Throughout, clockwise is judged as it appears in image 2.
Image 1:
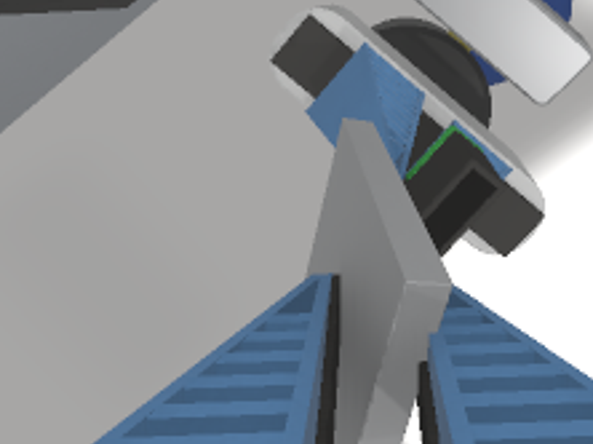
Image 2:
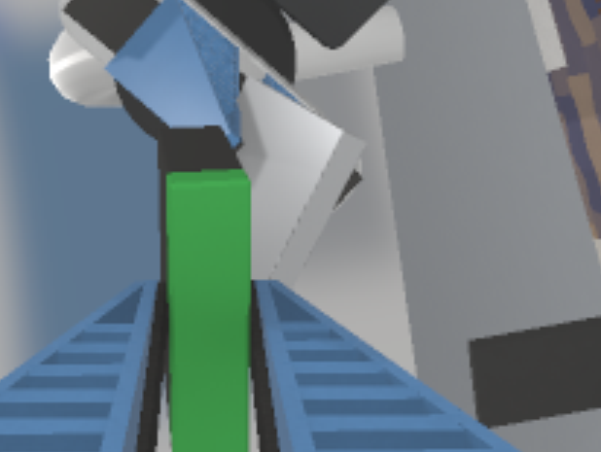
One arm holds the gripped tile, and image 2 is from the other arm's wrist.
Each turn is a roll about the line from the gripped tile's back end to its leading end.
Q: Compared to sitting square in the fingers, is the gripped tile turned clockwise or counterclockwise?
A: counterclockwise
